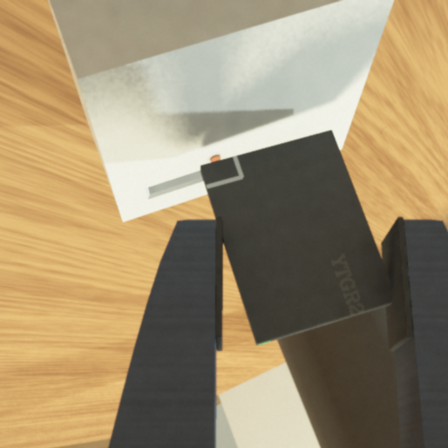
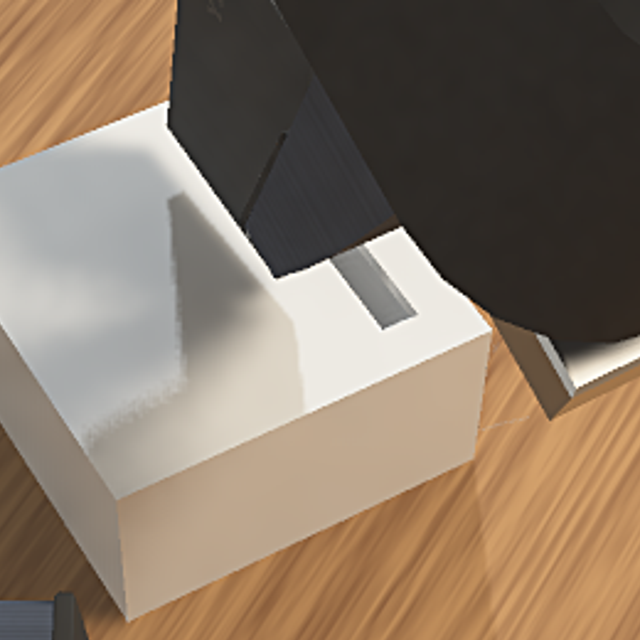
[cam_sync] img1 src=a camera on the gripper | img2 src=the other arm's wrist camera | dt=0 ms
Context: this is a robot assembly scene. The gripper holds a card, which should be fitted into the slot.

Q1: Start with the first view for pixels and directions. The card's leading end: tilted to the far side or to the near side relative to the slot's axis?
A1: Near side

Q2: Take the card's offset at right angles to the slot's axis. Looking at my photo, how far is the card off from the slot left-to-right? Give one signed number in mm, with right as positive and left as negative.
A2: +10.0 mm

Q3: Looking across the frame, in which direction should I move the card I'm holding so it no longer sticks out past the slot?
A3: To the left.

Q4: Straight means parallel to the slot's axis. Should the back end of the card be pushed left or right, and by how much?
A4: Right, 4°

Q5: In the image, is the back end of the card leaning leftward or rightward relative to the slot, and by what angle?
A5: Leftward, 4°

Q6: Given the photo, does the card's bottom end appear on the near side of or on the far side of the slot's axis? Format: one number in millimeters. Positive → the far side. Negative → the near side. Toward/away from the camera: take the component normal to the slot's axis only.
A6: -6.9

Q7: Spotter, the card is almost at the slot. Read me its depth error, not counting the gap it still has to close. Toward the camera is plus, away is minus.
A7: +6.9 mm
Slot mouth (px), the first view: (214, 171)
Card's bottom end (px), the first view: (265, 149)
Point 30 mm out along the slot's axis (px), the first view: (275, 317)
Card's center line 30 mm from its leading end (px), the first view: (323, 311)
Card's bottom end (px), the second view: (228, 200)
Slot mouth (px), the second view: (336, 241)
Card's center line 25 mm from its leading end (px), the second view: (250, 25)
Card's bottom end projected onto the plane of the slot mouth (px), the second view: (228, 222)
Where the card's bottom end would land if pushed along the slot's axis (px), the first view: (258, 132)
